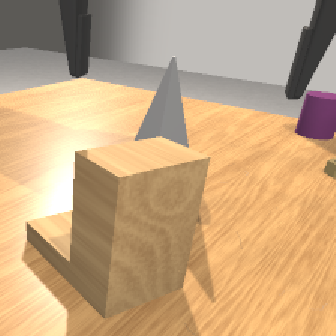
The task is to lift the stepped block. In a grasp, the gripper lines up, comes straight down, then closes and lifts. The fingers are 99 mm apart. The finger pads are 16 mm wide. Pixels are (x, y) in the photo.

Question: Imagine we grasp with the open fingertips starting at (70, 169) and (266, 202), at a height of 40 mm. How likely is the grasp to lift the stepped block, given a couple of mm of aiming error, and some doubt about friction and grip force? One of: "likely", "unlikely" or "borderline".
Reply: unlikely
